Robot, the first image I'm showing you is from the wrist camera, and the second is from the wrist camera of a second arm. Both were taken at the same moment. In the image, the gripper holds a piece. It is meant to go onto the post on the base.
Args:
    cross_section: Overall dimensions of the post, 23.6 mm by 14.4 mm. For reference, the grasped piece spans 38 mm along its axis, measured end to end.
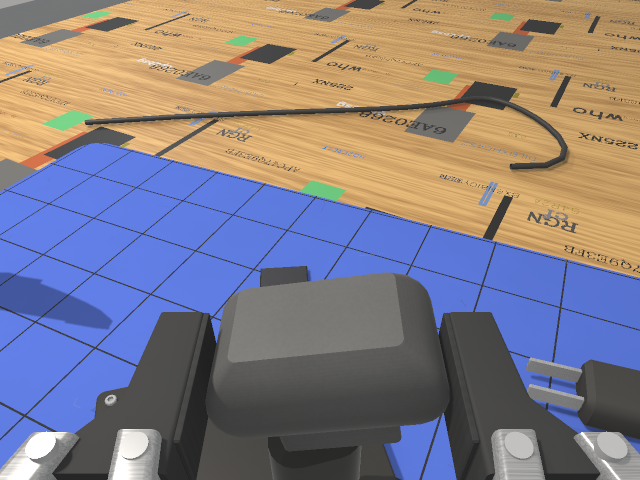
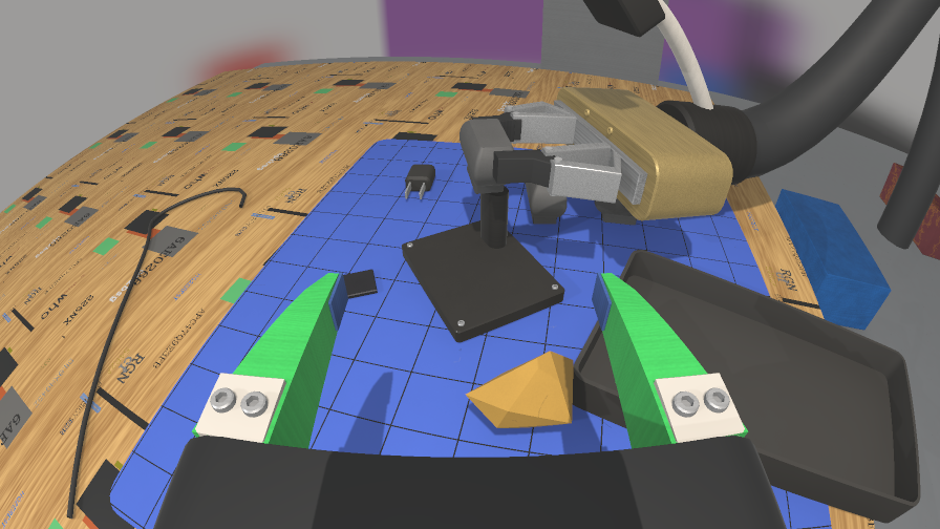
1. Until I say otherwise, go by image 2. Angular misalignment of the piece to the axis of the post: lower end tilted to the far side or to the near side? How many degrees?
far side, 8°
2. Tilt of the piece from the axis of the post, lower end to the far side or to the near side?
far side
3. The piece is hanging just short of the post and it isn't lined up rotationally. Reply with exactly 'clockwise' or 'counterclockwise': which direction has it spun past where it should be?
clockwise
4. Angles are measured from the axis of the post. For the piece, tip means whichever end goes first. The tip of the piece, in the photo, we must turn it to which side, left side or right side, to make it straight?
right
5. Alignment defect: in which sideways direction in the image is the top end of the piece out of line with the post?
Right
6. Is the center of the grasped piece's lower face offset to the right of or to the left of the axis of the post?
left
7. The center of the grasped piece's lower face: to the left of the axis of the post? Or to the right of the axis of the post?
left
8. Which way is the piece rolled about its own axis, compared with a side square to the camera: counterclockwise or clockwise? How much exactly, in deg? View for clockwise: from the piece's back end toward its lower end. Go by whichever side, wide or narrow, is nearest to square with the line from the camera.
counterclockwise, 17°
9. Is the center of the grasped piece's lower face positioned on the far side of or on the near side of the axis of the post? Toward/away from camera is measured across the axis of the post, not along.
far side
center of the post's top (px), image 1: [315, 435]
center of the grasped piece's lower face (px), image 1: [341, 411]
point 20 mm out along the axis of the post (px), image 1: [313, 387]
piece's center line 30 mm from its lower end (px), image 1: [321, 337]
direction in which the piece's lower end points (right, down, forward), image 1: [0.16, 0.74, 0.65]
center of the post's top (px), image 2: [494, 187]
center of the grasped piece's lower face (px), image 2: [484, 180]
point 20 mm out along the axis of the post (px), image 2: [494, 160]
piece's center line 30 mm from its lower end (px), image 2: [488, 142]
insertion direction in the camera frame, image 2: [0.02, 0.77, 0.64]
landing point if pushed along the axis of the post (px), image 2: [484, 183]
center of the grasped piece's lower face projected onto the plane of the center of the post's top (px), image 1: [341, 417]
